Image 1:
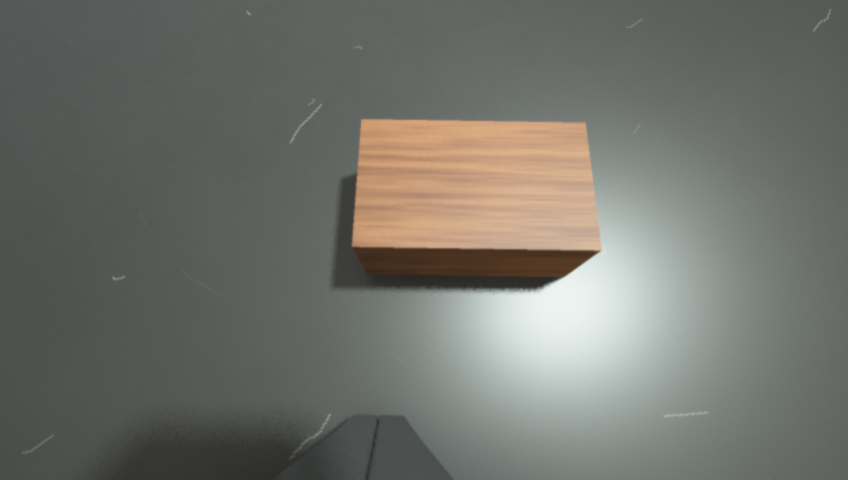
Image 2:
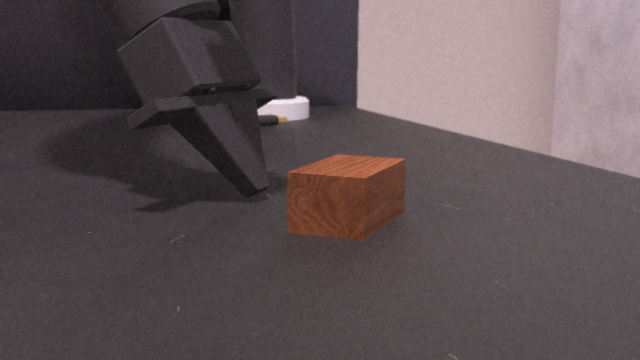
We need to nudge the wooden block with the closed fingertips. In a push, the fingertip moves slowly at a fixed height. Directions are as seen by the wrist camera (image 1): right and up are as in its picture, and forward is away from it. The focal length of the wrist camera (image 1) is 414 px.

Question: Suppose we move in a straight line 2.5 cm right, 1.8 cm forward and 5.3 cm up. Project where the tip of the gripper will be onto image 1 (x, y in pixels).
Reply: (475, 210)

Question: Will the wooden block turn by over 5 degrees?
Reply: No
